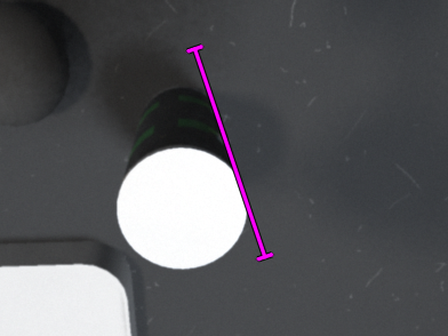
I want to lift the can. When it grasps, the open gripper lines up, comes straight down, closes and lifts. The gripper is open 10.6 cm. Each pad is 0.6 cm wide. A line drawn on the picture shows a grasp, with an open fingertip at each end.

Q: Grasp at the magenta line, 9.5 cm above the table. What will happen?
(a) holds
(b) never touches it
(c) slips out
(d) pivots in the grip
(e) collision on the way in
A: c
